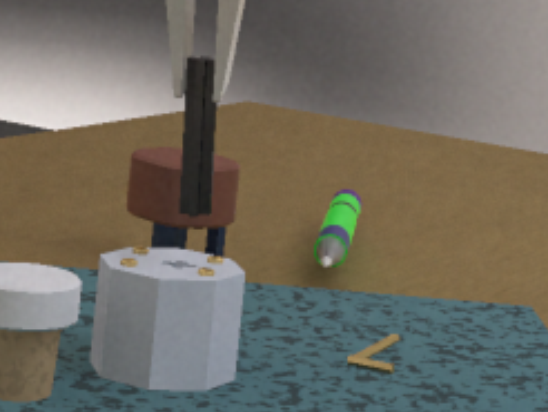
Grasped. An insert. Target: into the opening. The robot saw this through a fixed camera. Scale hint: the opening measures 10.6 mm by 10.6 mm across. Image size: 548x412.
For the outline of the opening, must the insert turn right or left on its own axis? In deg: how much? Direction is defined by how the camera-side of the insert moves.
Hard to tell from this view: probably between 16° left and 18° right. I'd look again from closer, or from another side.
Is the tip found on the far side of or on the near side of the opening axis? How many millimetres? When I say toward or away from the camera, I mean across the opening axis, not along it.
Hard to tell from this view: probably between 4.0 mm to the near side and 9.0 mm to the far side. A closer look or another angle would help.
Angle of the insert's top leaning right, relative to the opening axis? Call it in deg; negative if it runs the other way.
-3
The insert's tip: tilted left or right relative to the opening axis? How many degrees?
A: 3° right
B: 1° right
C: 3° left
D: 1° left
A
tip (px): (195, 213)
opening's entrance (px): (179, 264)
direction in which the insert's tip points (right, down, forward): [-0.05, 1.00, 0.06]
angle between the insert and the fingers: 13°
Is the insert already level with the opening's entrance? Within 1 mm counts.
no
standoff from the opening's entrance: 15.8 mm
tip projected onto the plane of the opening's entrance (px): (190, 263)
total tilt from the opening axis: 3°
